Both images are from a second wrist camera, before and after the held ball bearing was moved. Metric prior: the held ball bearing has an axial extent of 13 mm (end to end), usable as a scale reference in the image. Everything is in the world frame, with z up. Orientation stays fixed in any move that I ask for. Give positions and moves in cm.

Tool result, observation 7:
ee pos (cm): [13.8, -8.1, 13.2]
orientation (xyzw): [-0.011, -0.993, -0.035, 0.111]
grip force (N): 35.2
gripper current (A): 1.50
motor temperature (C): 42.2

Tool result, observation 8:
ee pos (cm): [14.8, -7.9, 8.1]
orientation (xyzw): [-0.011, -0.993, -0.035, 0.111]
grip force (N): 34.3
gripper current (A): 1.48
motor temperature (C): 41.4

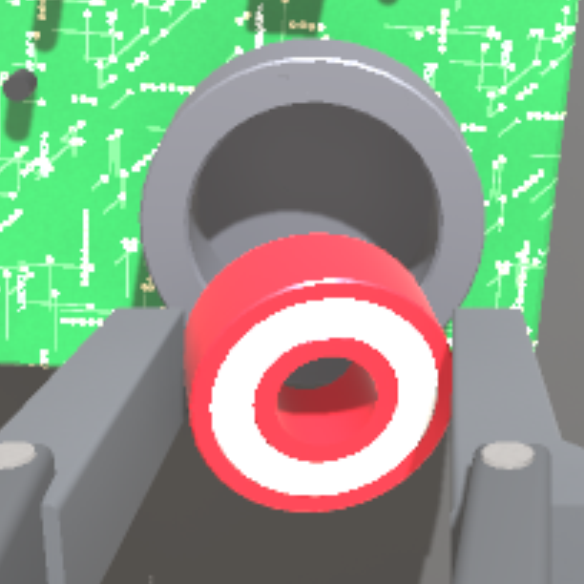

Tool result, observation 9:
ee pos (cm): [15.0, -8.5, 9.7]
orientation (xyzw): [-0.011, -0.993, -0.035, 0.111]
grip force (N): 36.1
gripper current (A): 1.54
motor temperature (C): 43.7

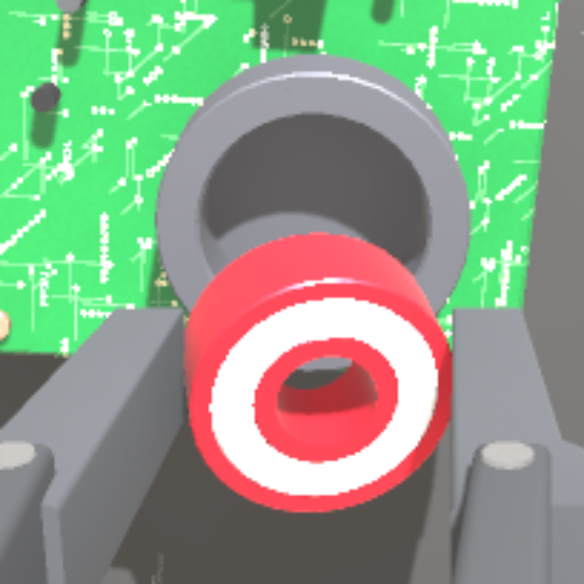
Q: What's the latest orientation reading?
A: [-0.011, -0.993, -0.035, 0.111]
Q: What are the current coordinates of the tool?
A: [15.0, -8.5, 9.7]
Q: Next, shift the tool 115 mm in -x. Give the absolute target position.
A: [3.5, -8.5, 9.7]
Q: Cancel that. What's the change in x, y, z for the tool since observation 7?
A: [1.2, -0.4, -3.5]
